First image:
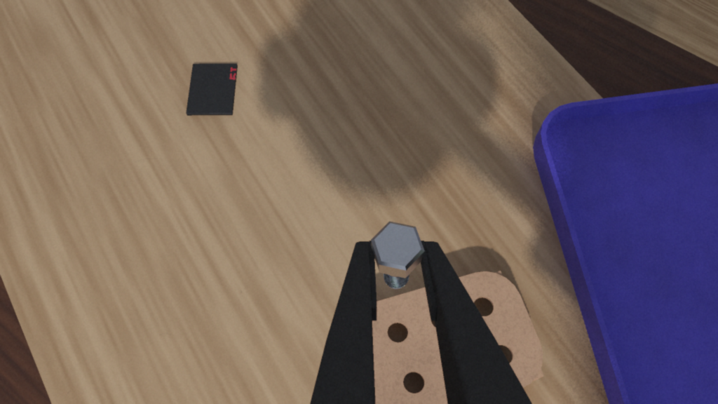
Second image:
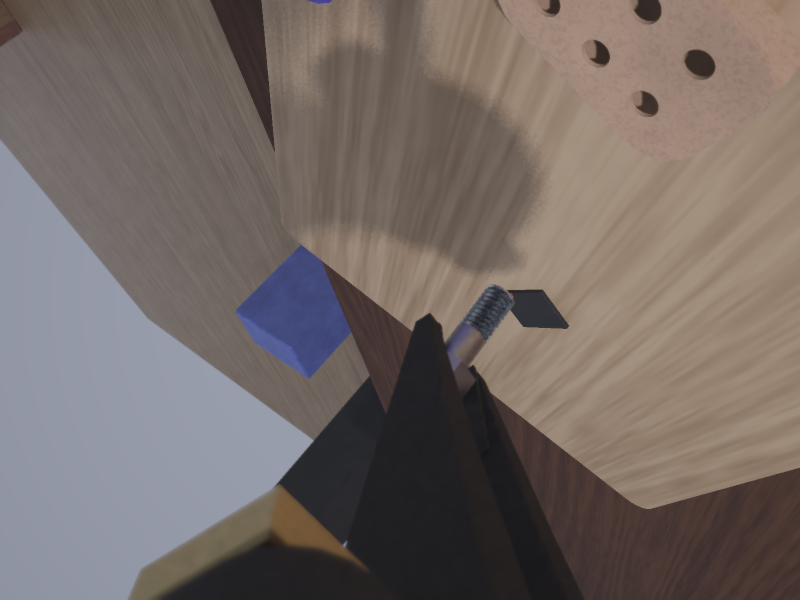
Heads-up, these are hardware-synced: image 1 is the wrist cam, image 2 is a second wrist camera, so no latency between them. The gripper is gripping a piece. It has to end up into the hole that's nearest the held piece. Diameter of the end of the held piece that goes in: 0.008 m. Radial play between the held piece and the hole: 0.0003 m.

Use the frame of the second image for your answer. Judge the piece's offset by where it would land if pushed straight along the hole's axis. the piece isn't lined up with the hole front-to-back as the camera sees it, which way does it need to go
forward, toward the camera
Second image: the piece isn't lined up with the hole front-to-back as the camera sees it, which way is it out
back, away from the camera
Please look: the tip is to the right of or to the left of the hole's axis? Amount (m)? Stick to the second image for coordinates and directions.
right, 0.0026 m
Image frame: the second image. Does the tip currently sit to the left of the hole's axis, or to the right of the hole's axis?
right
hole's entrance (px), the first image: [397, 332]
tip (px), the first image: [396, 276]
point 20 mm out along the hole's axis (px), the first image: [400, 321]
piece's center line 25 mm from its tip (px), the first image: [397, 250]
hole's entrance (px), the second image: [643, 104]
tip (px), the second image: [501, 294]
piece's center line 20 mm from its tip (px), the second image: [454, 357]
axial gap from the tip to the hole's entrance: 0.0712 m
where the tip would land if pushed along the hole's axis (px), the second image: [645, 117]
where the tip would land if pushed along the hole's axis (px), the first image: [387, 327]
